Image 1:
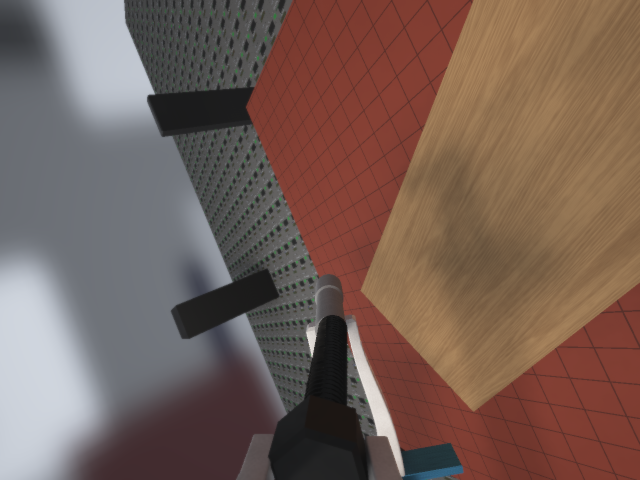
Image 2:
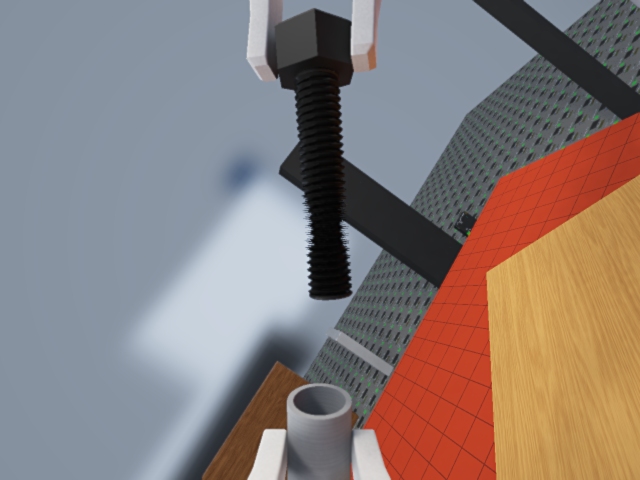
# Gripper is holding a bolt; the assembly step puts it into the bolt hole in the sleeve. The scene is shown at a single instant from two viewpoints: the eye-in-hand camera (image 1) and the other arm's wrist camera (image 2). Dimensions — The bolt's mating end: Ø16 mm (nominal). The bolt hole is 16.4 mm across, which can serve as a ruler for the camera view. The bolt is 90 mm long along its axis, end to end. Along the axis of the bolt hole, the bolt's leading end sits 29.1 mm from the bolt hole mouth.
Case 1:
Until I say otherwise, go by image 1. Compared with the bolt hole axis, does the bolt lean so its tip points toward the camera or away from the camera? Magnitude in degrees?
away, 1°
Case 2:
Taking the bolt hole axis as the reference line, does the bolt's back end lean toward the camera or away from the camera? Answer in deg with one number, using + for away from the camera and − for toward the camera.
-1
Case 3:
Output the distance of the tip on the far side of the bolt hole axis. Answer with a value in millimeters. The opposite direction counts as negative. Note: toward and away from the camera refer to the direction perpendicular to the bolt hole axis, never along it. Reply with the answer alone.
-16.0
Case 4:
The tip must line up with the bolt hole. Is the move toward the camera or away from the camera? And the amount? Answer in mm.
away, 16.0 mm
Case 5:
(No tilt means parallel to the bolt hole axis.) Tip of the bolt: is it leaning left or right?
Right.
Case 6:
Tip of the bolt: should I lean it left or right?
Left.
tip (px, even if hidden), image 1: x=332, y=328
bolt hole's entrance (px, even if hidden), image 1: x=330, y=330
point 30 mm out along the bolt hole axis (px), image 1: x=332, y=356
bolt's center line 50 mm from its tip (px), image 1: x=327, y=385
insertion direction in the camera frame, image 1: [0.01, -0.19, 0.98]
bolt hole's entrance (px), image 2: x=319, y=399
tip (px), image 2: x=330, y=295
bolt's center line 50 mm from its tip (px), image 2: x=321, y=151
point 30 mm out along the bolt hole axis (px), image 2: x=319, y=304
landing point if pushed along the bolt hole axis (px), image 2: x=330, y=375
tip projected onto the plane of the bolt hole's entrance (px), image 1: x=331, y=306
